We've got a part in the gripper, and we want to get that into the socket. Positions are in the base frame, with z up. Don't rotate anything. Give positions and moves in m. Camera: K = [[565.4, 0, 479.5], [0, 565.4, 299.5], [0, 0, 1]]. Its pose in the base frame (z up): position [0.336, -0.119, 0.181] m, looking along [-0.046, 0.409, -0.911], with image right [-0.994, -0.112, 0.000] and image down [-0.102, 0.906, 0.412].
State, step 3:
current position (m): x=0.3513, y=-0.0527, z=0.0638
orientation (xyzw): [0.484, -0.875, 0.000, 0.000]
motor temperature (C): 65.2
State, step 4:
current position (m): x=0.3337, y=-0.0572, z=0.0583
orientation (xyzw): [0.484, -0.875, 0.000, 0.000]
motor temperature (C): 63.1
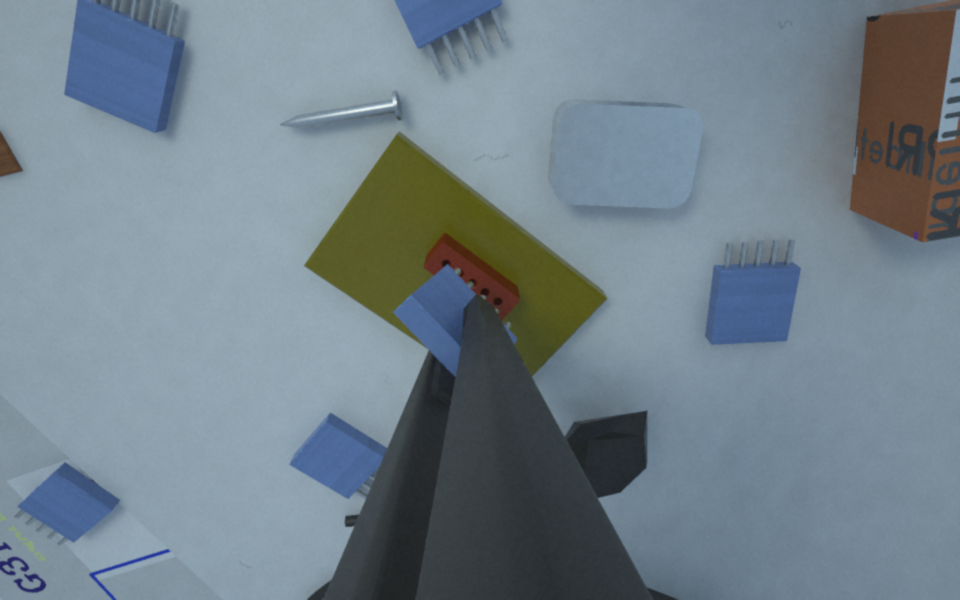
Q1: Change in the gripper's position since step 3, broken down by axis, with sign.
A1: x=-0.0176, y=-0.0045, z=-0.0055
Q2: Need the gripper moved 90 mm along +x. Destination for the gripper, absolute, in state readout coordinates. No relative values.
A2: x=0.4237, y=-0.0572, z=0.0583
